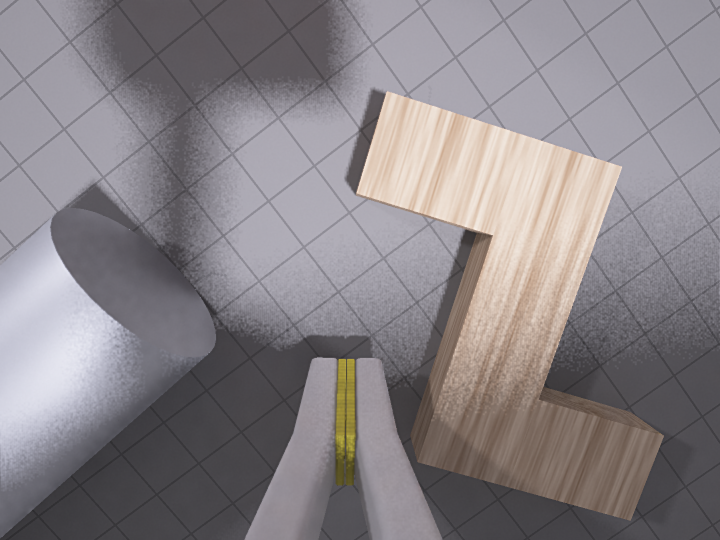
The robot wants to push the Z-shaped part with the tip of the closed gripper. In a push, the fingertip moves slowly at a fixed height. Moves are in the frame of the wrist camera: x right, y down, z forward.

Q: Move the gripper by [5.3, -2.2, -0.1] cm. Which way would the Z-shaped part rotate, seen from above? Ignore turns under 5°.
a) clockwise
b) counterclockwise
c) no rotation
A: b

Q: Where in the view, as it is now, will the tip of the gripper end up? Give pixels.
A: [565, 292]

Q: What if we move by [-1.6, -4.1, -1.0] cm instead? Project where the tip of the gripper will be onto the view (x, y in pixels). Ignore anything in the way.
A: [273, 205]
